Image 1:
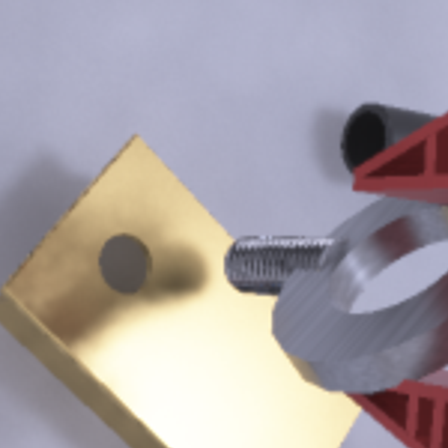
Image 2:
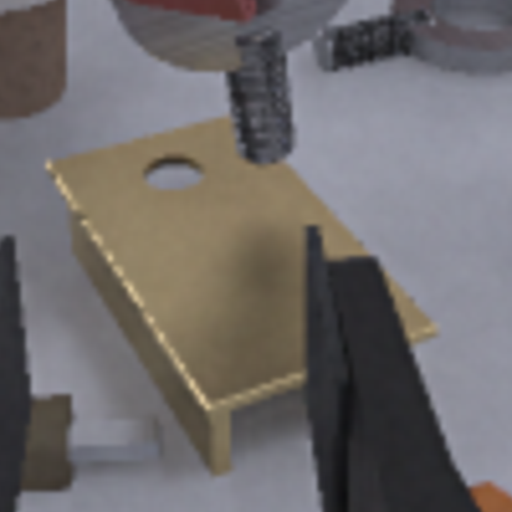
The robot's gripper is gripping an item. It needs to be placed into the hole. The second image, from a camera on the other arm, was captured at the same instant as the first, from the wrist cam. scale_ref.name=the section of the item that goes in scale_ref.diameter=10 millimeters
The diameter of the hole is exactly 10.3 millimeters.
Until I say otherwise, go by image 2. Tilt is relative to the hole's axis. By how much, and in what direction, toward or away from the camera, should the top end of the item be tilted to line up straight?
9° away from the camera
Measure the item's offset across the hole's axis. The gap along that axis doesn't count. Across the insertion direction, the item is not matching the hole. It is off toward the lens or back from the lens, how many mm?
Toward the lens, 8.0 mm.
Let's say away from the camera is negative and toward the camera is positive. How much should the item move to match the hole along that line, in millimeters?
-8.0 mm
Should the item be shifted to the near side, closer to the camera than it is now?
No
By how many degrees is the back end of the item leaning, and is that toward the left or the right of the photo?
5°, toward the left.
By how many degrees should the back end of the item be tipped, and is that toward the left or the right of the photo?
5°, toward the right.
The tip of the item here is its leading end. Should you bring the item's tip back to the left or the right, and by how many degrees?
The left, 5°
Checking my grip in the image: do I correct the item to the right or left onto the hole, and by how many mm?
Left, 15.5 mm
